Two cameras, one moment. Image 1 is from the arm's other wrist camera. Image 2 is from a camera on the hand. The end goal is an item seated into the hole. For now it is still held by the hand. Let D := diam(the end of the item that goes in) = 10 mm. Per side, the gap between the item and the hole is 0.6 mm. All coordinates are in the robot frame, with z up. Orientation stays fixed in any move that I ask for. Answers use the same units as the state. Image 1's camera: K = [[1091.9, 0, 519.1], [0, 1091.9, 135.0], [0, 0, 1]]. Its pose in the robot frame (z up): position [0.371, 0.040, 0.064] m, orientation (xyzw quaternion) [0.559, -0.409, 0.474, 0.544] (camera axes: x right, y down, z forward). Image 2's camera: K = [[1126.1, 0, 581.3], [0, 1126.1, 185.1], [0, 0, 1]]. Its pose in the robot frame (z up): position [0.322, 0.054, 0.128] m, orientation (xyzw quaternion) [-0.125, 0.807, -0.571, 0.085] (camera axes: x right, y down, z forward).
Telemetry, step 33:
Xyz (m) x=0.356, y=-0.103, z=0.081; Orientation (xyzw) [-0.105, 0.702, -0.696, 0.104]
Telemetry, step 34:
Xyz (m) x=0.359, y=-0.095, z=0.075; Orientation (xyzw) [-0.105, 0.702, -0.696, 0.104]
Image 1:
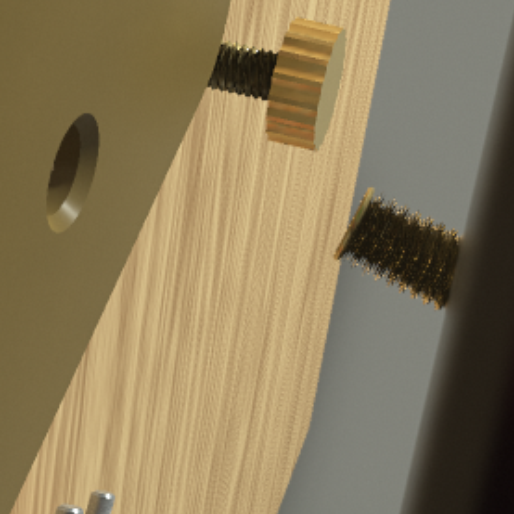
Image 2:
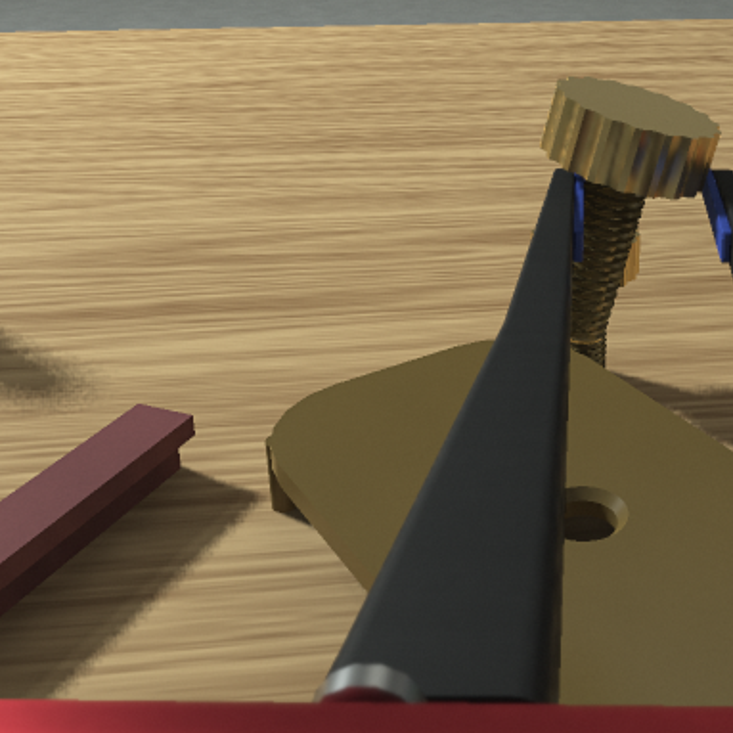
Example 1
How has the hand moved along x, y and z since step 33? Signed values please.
x=0.003, y=0.008, z=-0.006

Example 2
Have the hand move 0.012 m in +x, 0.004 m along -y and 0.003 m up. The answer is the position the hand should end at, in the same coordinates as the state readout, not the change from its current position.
x=0.371, y=-0.099, z=0.078
